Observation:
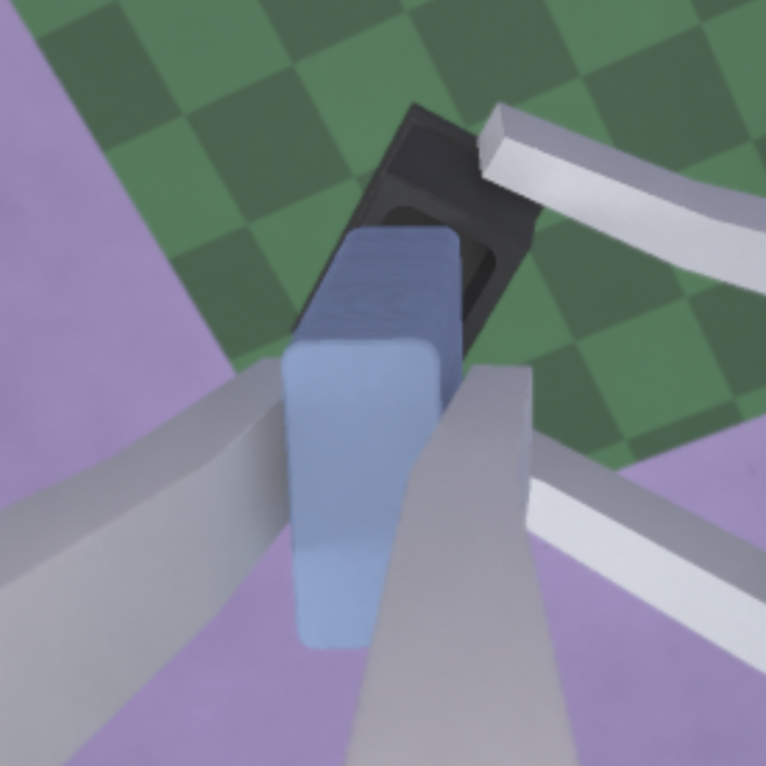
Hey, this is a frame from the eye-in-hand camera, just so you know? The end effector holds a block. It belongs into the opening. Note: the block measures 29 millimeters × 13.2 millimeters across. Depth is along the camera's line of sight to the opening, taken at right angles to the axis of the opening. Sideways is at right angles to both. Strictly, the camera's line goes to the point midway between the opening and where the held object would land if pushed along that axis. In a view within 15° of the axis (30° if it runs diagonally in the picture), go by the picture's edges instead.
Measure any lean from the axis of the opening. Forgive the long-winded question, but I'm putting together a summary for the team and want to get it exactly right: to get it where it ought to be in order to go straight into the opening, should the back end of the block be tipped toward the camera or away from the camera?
Away
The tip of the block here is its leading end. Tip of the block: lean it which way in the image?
Right
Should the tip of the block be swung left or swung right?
It should be swung right.
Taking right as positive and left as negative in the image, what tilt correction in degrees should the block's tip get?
2°
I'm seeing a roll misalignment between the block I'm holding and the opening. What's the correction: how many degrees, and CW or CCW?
29° CW
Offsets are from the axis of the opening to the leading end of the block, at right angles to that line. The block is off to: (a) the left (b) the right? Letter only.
b
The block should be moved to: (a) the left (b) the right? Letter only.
a
